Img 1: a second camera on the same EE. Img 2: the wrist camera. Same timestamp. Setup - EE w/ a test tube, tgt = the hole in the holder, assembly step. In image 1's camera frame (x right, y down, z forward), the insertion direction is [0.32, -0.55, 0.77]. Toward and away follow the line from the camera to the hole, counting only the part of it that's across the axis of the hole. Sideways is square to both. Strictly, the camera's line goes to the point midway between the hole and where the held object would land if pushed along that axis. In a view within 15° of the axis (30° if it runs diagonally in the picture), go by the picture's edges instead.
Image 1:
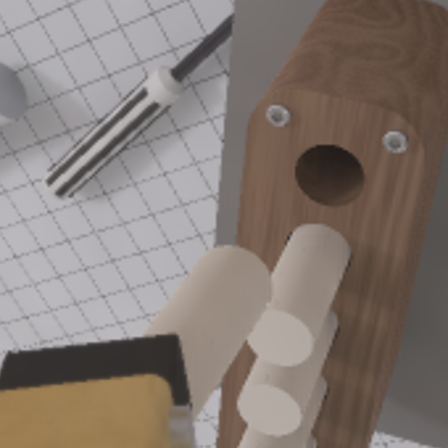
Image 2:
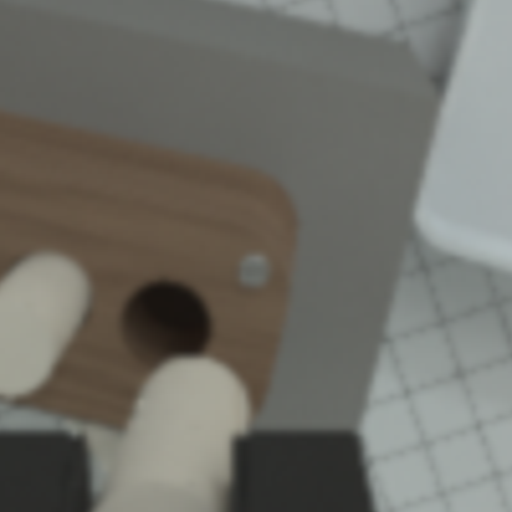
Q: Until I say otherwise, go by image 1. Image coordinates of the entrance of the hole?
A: x=329, y=176
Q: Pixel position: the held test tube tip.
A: x=237, y=277
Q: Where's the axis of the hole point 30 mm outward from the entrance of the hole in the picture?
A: x=283, y=271
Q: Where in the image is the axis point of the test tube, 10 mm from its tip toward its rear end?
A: x=210, y=316
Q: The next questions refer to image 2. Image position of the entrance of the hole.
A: x=165, y=325
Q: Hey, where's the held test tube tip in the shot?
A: x=194, y=408
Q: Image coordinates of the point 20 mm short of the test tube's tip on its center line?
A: x=180, y=458
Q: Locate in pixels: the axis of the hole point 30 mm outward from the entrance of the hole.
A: x=138, y=390
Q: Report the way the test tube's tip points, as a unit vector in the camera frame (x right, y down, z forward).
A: [0.00, -0.14, 0.99]
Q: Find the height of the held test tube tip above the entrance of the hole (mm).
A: 43.0
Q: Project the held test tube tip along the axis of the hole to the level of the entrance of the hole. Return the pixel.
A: x=223, y=310
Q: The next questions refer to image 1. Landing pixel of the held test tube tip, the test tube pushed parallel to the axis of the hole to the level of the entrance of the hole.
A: x=313, y=136
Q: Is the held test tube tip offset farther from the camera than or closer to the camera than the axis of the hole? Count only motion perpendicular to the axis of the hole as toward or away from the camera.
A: closer
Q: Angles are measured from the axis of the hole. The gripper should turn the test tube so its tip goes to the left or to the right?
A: So the tip goes to the left.
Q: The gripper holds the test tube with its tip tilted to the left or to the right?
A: The tip is tilted to the right.
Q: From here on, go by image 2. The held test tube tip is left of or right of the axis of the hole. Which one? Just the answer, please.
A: right
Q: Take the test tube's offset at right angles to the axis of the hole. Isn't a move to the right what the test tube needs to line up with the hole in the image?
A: No
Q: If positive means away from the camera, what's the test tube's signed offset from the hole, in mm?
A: -4.7 mm
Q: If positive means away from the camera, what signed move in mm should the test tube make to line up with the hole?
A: +4.7 mm
